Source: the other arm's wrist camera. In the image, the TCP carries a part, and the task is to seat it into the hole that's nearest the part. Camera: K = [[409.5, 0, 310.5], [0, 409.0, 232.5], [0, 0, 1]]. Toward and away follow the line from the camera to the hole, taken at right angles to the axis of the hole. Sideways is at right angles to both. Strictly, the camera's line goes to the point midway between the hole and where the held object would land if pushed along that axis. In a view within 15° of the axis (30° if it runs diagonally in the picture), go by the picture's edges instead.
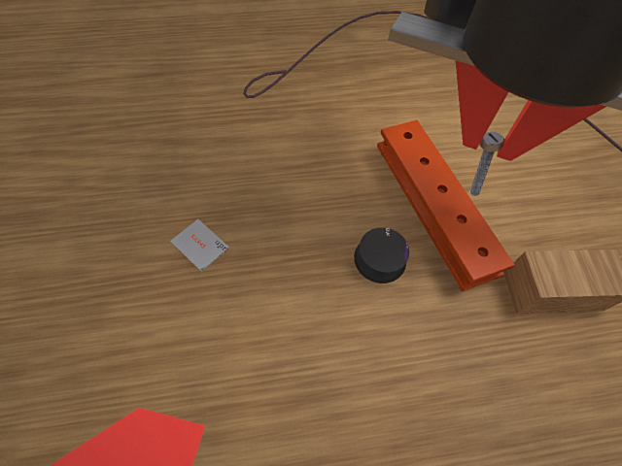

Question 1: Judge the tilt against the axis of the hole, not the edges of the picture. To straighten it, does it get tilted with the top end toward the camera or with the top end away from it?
Top toward

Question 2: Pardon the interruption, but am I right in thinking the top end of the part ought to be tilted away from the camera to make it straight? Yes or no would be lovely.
No

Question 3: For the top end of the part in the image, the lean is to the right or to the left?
left

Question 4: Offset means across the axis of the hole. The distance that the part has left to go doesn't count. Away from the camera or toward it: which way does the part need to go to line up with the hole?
toward

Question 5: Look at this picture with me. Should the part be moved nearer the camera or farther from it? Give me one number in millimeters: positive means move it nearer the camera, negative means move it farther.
+7.2 mm

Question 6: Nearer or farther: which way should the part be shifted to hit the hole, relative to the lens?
Nearer
